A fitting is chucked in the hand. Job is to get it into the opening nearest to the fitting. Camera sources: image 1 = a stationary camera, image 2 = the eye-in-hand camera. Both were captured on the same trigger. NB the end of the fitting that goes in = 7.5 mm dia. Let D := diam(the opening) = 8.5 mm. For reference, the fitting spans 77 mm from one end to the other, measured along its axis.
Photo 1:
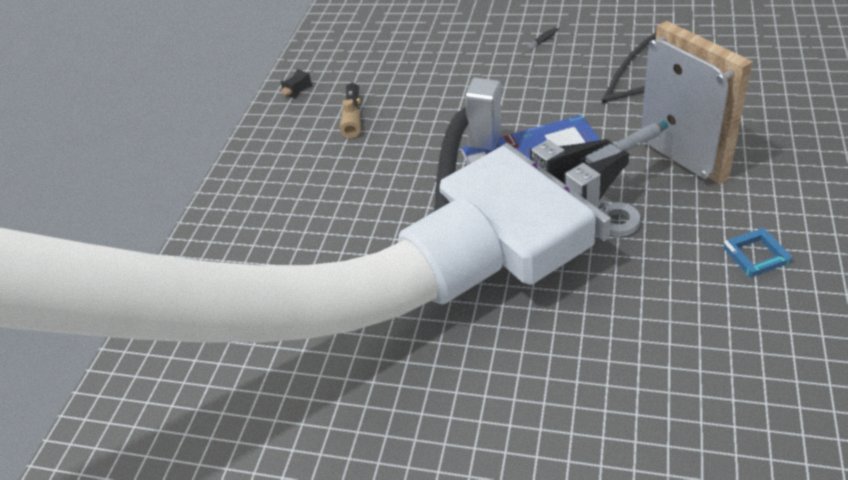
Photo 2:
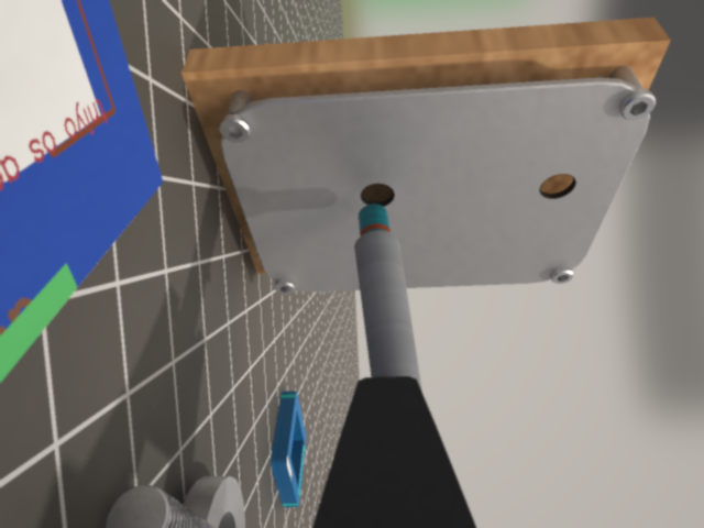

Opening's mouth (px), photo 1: [671, 119]
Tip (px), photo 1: [664, 124]
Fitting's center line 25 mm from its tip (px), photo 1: [641, 136]
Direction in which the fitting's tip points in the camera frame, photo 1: [0.82, -0.42, 0.39]
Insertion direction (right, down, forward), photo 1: [0.82, -0.48, 0.33]
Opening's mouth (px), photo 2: [377, 195]
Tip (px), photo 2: [372, 214]
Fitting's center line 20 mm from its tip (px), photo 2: [381, 278]
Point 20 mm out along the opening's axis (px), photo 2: [379, 256]
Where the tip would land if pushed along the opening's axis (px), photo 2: [372, 195]
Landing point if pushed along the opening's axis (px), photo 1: [670, 121]
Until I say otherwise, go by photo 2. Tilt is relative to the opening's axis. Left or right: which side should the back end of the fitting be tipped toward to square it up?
Left
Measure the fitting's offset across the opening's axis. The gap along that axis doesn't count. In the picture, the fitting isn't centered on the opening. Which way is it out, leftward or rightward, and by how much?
Leftward, 1.4 mm
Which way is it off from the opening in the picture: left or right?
Left
